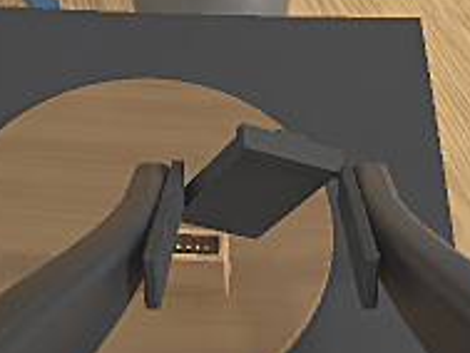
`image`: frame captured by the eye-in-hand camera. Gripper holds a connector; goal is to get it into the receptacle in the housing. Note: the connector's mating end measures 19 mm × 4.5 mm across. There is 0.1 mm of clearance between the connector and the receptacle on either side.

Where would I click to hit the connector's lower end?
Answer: (213, 220)

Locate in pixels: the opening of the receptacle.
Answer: (173, 243)

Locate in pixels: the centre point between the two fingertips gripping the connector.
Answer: (261, 182)

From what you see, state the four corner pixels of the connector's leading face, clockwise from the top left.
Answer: (168, 199), (255, 220), (256, 240), (169, 220)

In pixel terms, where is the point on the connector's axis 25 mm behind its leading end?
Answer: (286, 156)

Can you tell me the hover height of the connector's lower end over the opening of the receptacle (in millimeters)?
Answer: 15 mm

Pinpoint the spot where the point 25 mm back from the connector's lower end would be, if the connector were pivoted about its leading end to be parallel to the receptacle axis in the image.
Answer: (207, 145)

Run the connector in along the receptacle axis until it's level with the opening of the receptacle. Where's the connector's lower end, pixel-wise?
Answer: (216, 258)

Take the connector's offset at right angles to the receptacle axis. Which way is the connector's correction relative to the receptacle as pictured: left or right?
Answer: Left

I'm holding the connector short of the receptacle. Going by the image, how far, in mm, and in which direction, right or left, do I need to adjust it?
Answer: 9 mm, left

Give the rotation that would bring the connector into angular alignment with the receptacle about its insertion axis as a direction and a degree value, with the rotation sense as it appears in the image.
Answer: clockwise 7 deg

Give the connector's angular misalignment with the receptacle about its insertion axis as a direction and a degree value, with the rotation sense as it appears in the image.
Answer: anticlockwise 7 deg

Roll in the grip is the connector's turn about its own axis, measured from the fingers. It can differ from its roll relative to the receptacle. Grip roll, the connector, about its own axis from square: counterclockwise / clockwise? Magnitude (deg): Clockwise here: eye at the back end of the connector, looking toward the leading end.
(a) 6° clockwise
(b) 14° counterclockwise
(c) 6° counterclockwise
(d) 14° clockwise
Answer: c

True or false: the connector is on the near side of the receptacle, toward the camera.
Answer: True

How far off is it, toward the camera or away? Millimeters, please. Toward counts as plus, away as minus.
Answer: +5 mm

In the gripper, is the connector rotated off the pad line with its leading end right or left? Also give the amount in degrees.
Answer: Left, 32°

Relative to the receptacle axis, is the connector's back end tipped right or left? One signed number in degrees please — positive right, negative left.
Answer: 32

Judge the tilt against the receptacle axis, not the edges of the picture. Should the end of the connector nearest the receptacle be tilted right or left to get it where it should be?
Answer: right

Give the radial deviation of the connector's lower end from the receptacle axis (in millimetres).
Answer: 10 mm
